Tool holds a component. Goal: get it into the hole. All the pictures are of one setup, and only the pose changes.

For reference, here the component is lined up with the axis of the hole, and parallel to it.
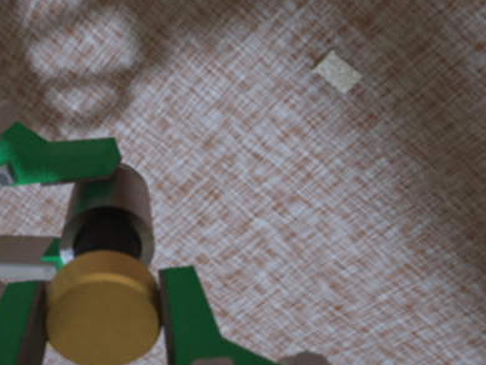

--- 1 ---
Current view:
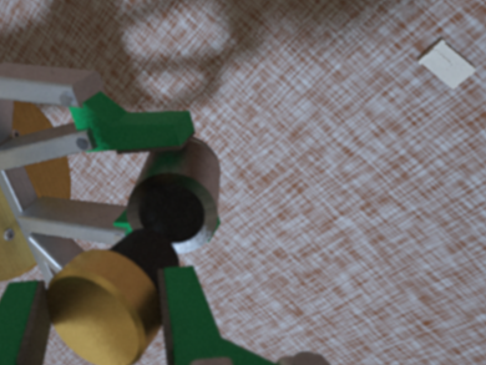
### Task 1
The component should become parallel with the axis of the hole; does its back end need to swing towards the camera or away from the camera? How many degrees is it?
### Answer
5 degrees towards
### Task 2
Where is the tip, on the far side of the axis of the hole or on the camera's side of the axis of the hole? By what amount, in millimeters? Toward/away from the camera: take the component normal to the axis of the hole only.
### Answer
6 mm to the far side
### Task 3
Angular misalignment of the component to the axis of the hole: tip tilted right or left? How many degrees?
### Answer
18 degrees right
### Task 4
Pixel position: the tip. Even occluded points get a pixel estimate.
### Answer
[150, 256]
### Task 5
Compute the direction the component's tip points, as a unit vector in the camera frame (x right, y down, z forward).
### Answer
[0.47, -0.38, 0.80]

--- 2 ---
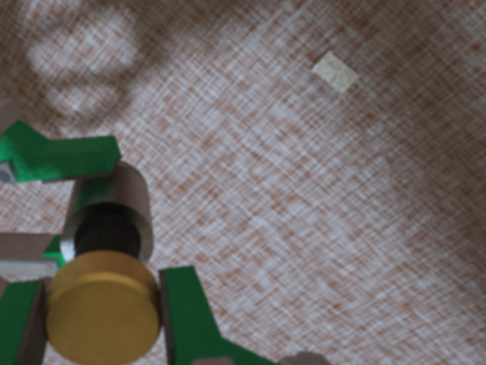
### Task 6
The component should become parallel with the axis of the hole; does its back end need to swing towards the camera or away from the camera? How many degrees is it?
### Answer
0 degrees
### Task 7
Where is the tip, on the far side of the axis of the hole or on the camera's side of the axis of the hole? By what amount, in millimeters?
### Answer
0 mm
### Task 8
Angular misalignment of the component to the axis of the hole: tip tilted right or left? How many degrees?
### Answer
0 degrees
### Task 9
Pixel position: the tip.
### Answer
[107, 255]
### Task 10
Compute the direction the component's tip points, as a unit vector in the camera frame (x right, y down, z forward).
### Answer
[-0.05, -0.39, 0.92]
